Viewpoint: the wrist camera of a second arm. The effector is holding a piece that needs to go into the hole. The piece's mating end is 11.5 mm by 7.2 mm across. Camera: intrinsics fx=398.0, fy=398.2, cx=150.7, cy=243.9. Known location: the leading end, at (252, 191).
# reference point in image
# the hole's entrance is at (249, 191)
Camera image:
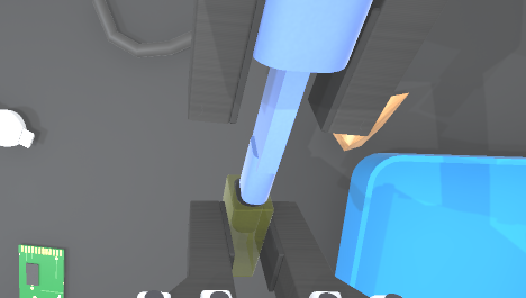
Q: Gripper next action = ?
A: Tilt the piece's rear end 2° toward the camera, pivoting on its leading end. Twist it 4° counterclockwise, as seen from its rear end. Shift the piece 0.8 mm left and 3.7 mm away from the camera. Then slide it straight in.

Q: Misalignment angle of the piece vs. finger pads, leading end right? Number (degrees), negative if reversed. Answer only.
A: 1

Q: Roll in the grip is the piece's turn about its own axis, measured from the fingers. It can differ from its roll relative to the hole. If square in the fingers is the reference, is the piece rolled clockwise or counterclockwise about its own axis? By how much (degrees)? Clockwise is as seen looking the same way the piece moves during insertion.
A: 0°

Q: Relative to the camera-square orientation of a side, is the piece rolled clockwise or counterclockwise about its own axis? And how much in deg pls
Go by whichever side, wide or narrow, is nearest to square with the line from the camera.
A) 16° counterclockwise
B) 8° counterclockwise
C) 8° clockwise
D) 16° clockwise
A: A
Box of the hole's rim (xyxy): [235, 177, 265, 205]
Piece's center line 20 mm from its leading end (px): (271, 128)
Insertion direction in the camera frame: [0.00, 0.64, 0.77]
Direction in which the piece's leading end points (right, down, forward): [-0.04, 0.67, 0.74]
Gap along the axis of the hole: 3.4 mm
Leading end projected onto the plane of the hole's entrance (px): (250, 200)
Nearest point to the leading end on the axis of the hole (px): (252, 182)
